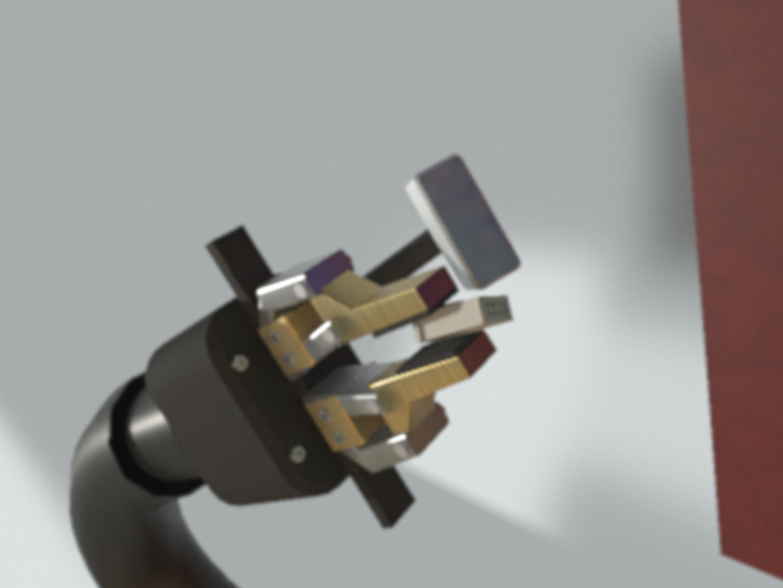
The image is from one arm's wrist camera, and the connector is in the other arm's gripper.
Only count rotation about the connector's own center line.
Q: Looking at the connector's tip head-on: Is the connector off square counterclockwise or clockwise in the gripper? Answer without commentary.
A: clockwise
